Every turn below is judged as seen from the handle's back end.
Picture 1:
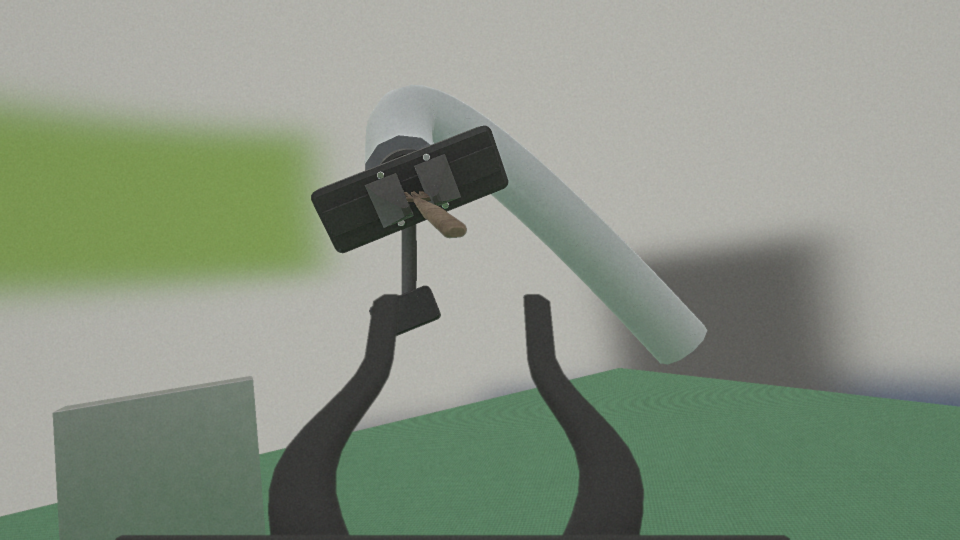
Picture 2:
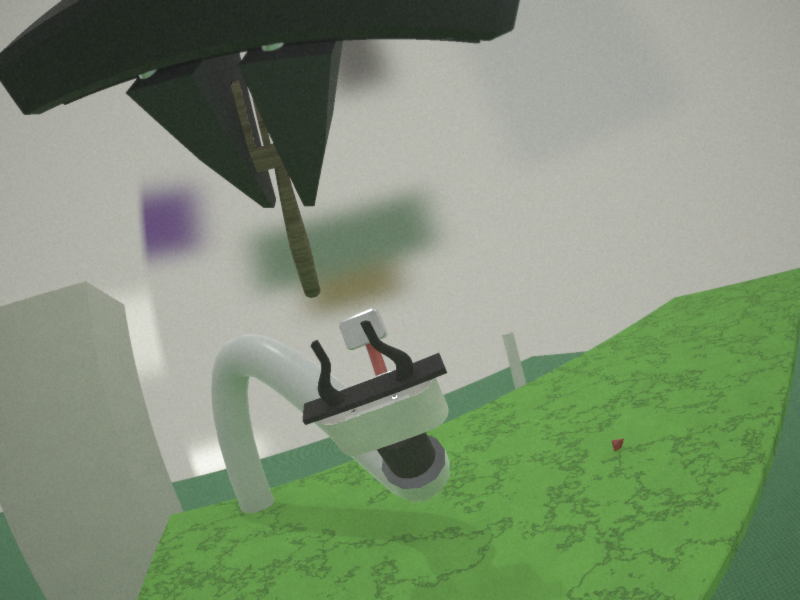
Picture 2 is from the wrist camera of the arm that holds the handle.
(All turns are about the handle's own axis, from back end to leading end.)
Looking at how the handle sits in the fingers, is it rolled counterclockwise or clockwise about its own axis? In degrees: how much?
Counterclockwise, 19°

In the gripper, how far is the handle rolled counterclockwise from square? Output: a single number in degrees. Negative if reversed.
19
